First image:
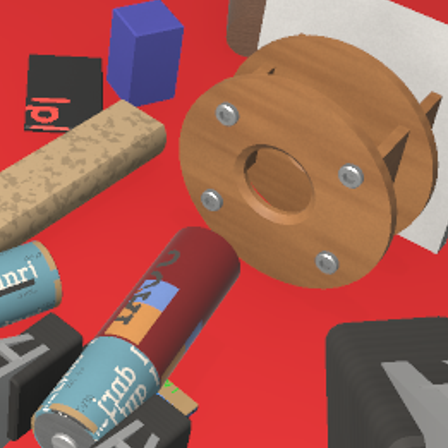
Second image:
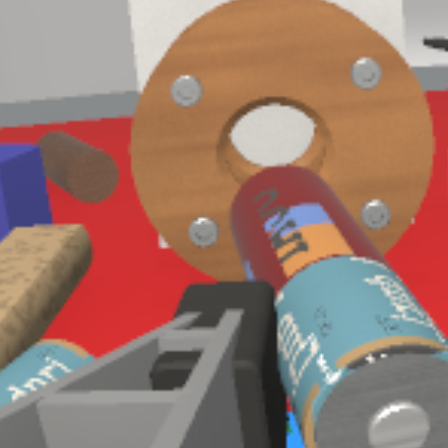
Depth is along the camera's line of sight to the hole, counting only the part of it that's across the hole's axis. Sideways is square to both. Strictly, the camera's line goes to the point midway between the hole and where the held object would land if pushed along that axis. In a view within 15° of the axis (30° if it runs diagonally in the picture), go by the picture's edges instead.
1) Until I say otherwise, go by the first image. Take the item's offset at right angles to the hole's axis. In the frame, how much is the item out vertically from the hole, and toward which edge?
1.2 mm, toward the bottom edge

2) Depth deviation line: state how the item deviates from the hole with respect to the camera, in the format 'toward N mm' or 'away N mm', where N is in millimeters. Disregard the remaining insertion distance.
away 2.4 mm

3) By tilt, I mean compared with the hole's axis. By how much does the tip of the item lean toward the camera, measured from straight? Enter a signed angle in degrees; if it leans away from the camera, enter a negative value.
-2°

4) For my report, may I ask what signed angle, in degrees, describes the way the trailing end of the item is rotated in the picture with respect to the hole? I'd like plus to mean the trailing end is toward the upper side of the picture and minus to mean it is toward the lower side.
-7°

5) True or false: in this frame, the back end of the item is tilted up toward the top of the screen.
False
